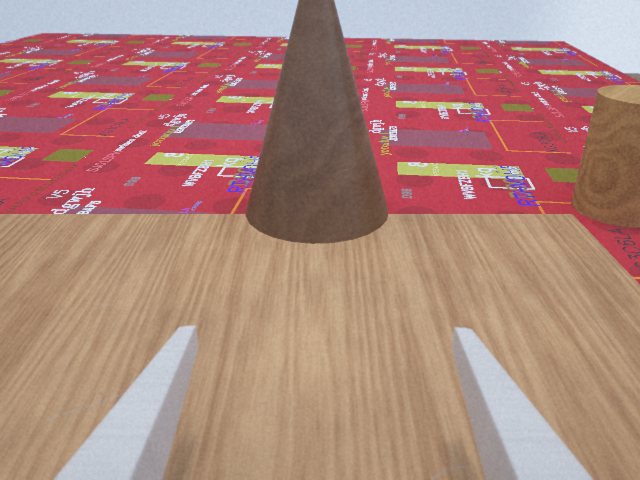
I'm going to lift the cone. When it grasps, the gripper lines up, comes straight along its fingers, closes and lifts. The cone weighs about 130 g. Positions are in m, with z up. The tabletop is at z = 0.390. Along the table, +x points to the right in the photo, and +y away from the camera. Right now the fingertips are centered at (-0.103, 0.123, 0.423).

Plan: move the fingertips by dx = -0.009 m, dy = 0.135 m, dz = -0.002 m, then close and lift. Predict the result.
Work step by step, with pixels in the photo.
Open fingertips: (232, 166) and (374, 167)
Their height above the table: 0.031 m
Way in: clear.
The fingers overlap it by 0.013 m from their tips.
They meet a corner or a slope.
That's too steep for friction to hold.
Answer: It slips out as the fingers close.
